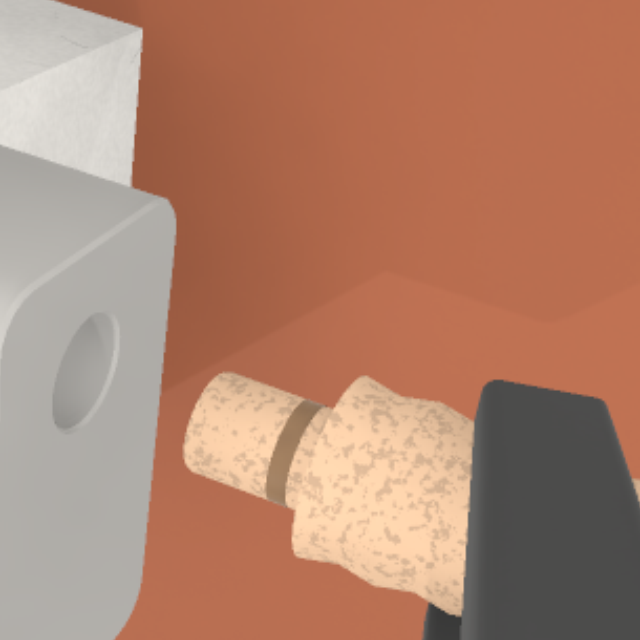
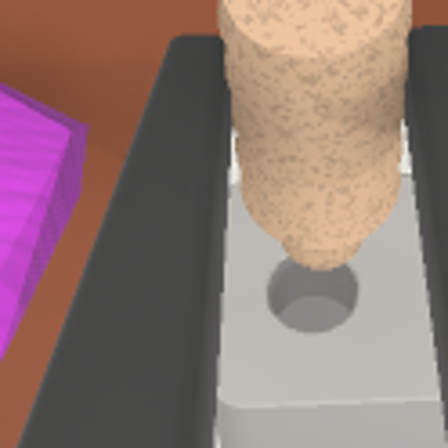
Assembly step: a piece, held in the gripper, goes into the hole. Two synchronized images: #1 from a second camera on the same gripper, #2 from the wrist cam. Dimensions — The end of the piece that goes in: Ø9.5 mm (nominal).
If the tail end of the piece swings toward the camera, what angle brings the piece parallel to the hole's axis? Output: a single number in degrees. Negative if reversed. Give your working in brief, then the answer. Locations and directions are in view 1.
If it were straight, the piece would be seen about 72° from end-on
It's seen about 71° from end-on
Its tail end leans 72 - 71 = 1° toward the camera, so its tip points away from the camera
Final answer: -1
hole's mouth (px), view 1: [87, 372]
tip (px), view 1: [208, 420]
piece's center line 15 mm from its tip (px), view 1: [363, 477]
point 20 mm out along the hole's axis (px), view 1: [297, 443]
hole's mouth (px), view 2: [312, 288]
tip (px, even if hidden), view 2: [322, 232]
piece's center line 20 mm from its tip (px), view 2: [319, 137]
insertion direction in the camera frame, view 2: [0.01, 0.66, 0.75]
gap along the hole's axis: 11.4 mm
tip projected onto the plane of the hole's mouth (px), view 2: [323, 281]
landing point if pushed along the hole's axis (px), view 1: [91, 380]

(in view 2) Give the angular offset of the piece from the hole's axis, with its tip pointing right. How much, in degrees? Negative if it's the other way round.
0
